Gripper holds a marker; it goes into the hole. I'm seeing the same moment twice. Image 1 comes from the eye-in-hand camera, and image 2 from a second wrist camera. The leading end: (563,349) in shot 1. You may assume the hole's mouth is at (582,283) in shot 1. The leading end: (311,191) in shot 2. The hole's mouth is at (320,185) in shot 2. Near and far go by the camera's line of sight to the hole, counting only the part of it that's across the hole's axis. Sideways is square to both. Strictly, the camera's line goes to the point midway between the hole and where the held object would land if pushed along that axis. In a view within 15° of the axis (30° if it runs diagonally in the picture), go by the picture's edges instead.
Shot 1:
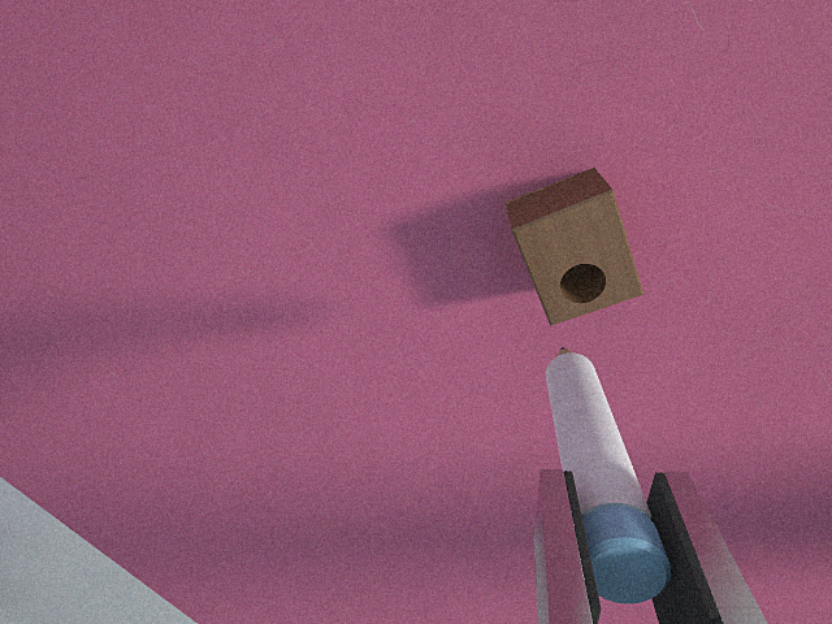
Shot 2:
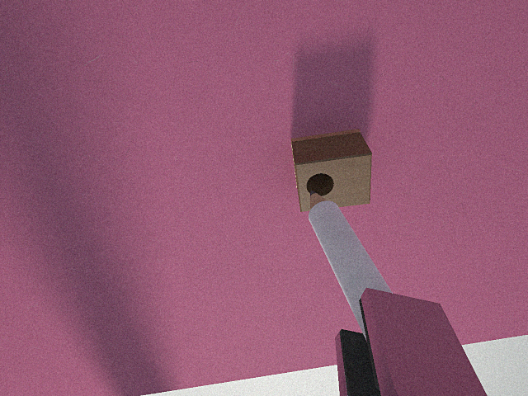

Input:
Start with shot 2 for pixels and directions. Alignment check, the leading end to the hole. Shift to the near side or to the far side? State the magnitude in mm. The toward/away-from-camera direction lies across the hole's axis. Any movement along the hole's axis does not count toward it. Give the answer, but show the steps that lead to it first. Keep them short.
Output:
Shot 2: leading end at (311,191), hole at (320,185)
Shot 1: leading end at (563,349), hole at (582,283)
Let g be the gap along the axis, d the offset away from shot 2's camera, and s the offset to the right in shot 2
s ≈ -5.4 mm
In shot 2 it looks 2.3 mm out along the axis: 0.56 g + 0.83 d + 0.02 s = 2.3
In shot 1 it looks -14.6 mm across the axis (right is positive): 1.0 d - 0.06 s = -14.6
Solving: g = 26.4 mm, d = -14.9 mm
=> 14.9 mm to the far side
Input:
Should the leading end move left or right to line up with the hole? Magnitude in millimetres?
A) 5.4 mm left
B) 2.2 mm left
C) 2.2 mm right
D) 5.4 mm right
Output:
D
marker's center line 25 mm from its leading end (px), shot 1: (572,383)
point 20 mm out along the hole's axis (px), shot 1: (594,310)
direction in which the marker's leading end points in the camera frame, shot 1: [0.16, -0.34, 0.93]
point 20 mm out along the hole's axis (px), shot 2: (324,204)
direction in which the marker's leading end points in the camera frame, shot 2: [-0.18, -0.55, 0.81]
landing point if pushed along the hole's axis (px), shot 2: (306,166)
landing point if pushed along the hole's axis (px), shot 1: (552,311)
